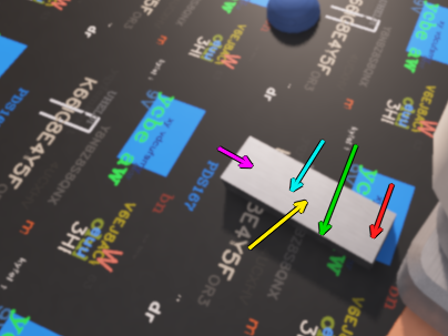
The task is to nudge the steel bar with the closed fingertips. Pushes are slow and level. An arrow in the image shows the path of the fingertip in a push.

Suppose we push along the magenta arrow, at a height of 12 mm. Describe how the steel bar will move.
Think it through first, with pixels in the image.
The push goes from [219, 148] to [250, 165].
In the image, it goes mostly right.
The center of mass is at [307, 200].
The push's line passes through the center of mass.
Pushing right, through the center of mass, slides it with almost no turn.
Answer: It slides along with almost no turn.
